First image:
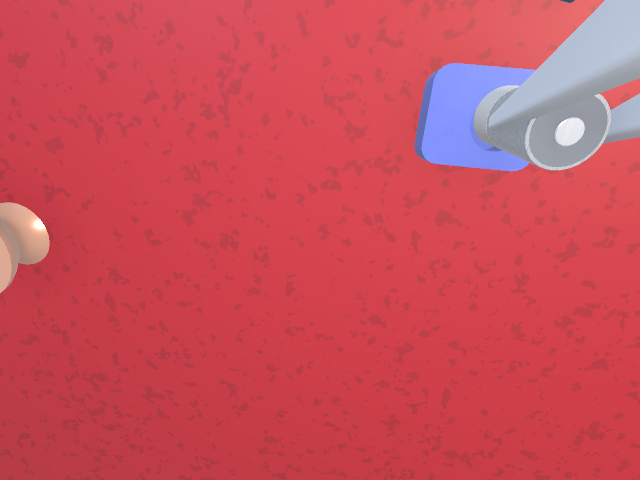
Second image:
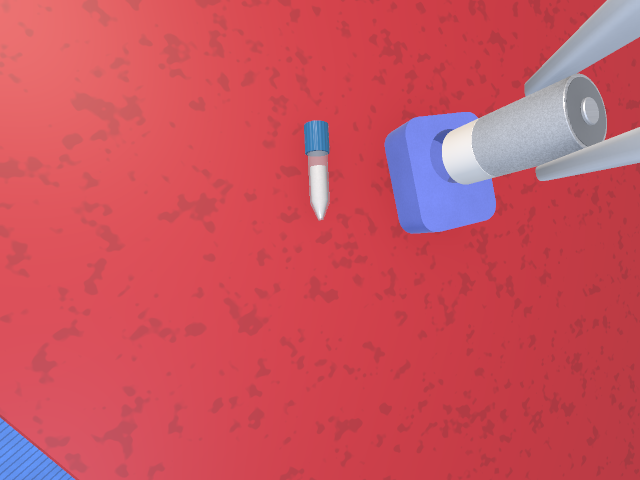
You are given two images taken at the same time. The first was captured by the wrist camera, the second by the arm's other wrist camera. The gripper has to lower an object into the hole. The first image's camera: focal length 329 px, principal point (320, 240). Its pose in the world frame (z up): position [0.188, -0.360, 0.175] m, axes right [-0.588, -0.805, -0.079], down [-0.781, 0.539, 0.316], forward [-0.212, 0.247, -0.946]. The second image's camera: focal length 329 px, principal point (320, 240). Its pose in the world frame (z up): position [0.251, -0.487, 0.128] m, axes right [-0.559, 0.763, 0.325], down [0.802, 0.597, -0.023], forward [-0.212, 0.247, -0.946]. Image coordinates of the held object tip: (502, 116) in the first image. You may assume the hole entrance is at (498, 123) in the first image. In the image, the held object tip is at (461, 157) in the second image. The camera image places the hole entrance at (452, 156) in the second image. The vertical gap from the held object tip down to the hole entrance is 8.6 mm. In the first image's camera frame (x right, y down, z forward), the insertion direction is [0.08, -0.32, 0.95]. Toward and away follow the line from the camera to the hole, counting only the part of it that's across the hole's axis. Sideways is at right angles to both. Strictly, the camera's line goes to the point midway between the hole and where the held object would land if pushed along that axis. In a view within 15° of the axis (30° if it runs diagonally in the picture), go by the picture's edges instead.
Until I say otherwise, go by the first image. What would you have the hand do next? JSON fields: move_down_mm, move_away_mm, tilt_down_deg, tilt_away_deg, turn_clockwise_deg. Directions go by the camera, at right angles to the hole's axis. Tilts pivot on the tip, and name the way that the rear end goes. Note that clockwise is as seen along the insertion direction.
{"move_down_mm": 3.2, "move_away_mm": 2.0, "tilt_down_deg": -8, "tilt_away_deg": 0, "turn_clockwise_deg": 0}
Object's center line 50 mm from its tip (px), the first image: (567, 131)
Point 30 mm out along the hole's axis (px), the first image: (530, 122)
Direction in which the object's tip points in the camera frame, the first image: [0.07, -0.44, 0.90]
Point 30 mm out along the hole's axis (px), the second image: (504, 136)
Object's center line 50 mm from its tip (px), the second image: (587, 112)
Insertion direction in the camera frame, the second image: [-0.32, 0.02, 0.95]
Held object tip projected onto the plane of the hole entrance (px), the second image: (448, 161)
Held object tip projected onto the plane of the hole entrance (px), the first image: (494, 117)
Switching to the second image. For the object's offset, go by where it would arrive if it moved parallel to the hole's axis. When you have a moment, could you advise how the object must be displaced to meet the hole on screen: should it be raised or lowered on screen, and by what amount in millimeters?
Raised, 2.0 mm
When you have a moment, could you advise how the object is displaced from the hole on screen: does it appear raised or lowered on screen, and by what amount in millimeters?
Lowered, 2.0 mm
